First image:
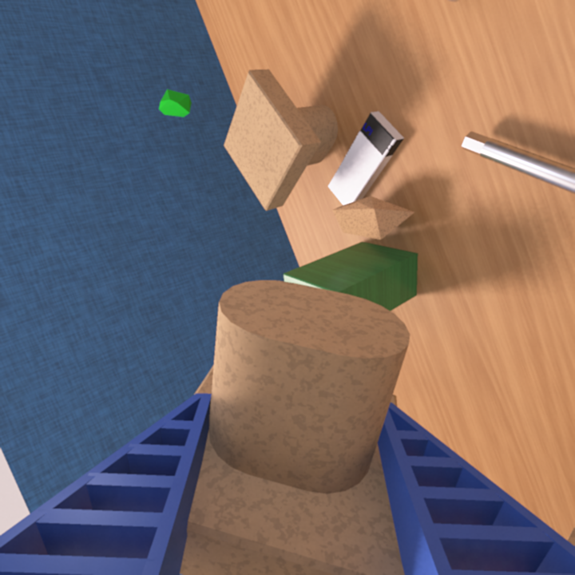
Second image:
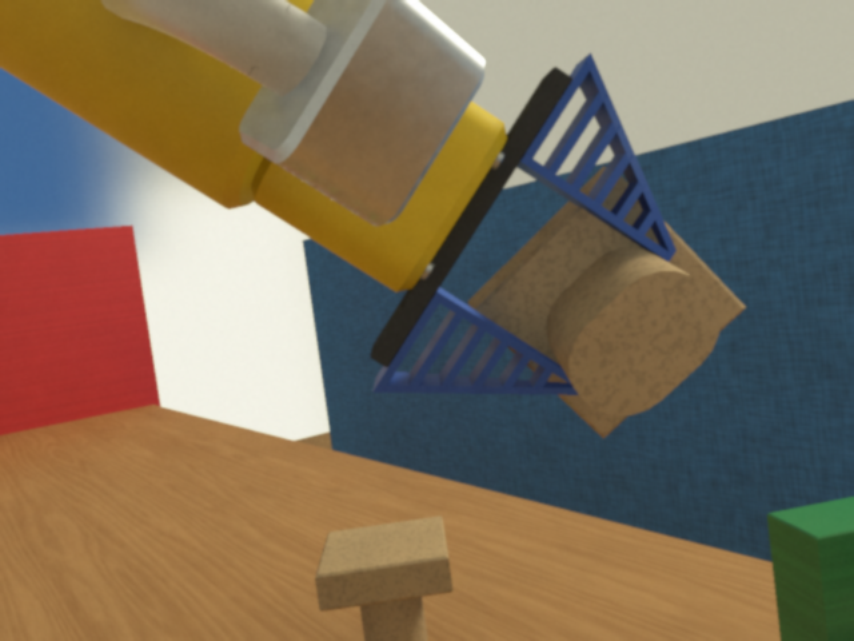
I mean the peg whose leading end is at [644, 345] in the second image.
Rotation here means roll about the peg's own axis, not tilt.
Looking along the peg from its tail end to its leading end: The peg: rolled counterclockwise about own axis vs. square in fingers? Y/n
yes
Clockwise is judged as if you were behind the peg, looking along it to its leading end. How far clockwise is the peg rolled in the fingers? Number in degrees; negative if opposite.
-11.4
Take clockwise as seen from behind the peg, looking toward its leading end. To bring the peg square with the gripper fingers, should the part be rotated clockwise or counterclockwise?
clockwise
